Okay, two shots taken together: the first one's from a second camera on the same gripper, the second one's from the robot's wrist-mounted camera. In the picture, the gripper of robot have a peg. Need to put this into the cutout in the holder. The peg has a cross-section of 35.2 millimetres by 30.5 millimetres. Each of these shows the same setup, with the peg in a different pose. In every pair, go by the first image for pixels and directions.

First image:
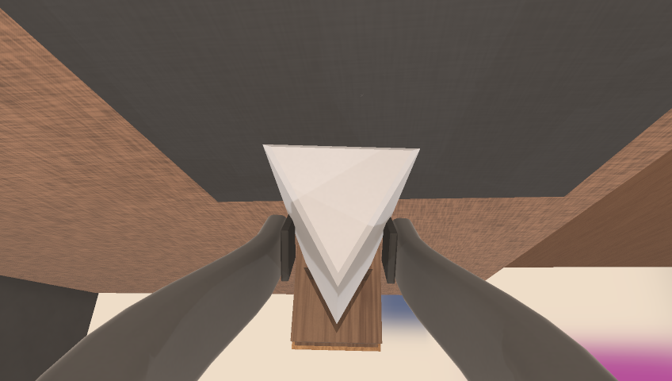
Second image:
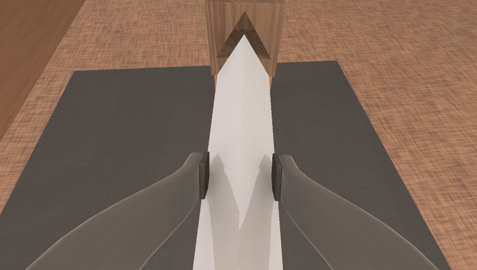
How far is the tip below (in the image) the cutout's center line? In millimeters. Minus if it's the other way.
0.0

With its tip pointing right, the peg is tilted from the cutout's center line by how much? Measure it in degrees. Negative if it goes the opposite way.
0

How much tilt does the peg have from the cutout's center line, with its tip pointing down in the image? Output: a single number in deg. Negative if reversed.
0

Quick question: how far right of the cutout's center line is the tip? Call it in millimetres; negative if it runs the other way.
0.0
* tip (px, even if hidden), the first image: (337, 283)
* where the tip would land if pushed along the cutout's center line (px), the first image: (337, 288)

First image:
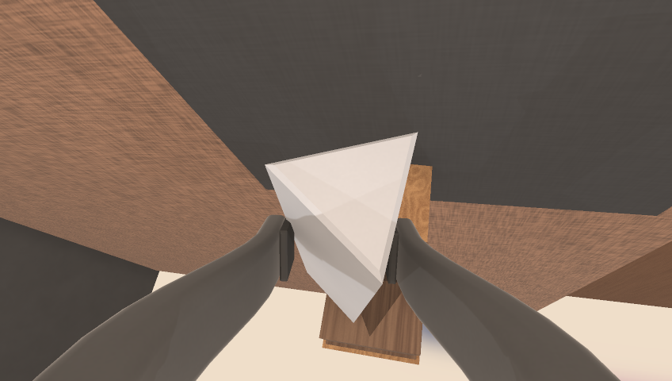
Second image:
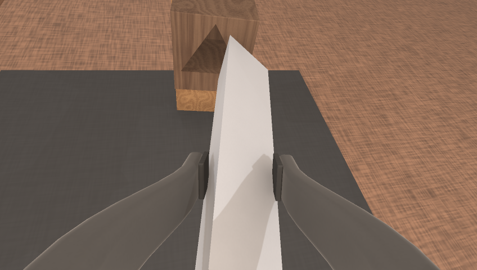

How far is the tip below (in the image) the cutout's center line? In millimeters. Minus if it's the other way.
-2.4

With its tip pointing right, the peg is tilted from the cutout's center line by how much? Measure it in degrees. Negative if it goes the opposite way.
-6

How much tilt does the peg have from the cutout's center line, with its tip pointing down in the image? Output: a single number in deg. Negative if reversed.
-1

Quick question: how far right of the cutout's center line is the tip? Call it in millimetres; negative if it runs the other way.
-16.8
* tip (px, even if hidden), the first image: (343, 283)
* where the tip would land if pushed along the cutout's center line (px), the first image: (343, 283)

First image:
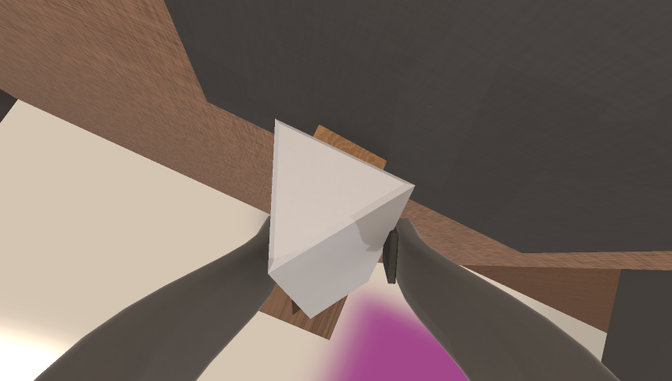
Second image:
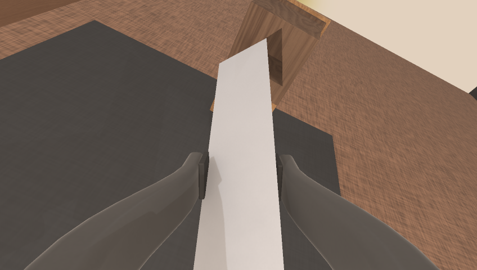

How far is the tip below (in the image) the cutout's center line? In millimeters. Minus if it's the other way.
3.1

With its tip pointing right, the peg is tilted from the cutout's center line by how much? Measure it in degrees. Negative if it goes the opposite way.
15

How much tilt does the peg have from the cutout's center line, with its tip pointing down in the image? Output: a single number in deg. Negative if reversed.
15

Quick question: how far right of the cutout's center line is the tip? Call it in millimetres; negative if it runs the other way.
6.8
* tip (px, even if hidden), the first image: (329, 283)
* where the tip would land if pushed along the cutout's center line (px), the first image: (322, 279)

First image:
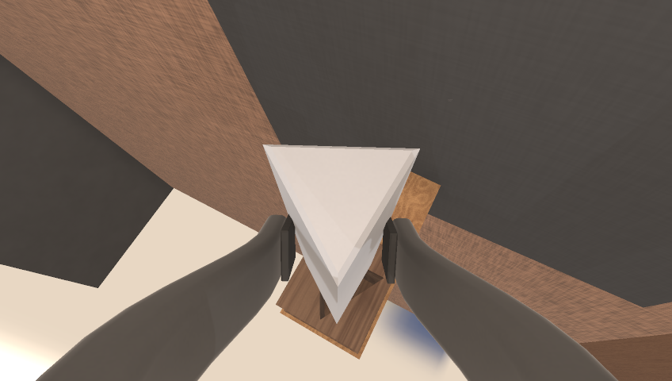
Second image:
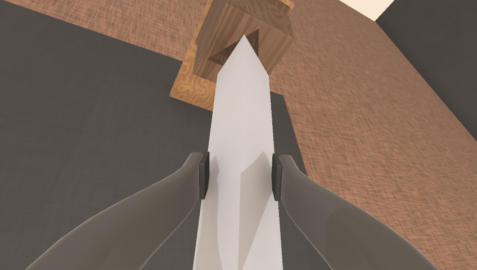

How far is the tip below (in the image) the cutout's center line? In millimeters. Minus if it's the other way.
3.2

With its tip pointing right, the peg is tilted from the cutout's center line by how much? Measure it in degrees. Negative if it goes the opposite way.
-2

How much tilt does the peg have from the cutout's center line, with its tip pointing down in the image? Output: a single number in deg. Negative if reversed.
2

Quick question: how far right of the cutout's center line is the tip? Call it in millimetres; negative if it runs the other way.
-1.5
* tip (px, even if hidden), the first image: (337, 283)
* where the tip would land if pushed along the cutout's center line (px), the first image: (338, 285)

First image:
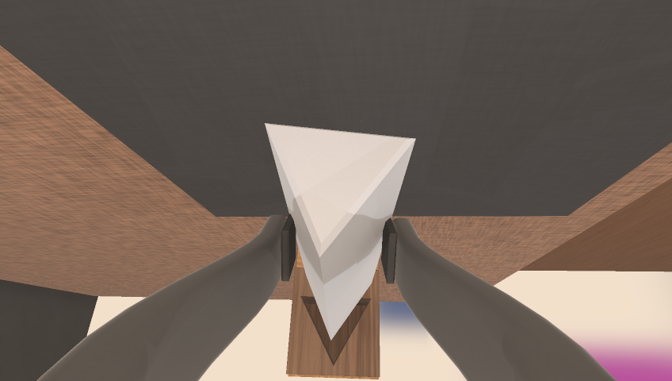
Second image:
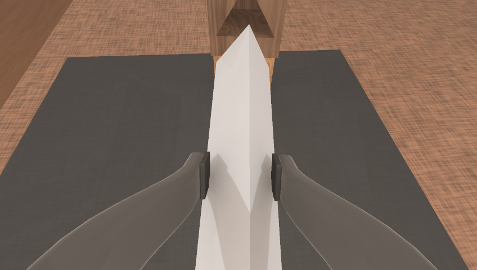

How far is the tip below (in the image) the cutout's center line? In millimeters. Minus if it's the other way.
-8.3

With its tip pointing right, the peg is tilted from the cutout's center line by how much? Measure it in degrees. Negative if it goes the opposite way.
0

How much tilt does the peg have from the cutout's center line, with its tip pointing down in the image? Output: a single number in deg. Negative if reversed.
6

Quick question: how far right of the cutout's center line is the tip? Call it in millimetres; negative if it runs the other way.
0.6
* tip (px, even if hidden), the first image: (336, 299)
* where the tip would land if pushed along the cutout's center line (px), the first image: (336, 303)
